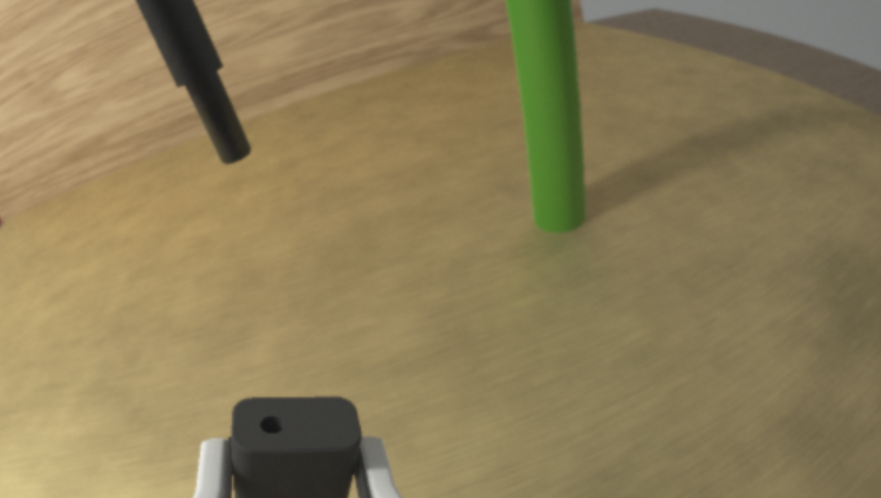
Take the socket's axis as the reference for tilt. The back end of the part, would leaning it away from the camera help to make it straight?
Yes
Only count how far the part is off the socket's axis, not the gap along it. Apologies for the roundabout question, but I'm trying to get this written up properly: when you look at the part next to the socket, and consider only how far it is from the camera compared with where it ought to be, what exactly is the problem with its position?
It's too close to the camera
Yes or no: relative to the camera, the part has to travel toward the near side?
No
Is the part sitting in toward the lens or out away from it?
in
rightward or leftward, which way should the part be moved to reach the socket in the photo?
rightward
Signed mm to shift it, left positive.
-7 mm
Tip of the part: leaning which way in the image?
Right
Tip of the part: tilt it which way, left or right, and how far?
22° to the left
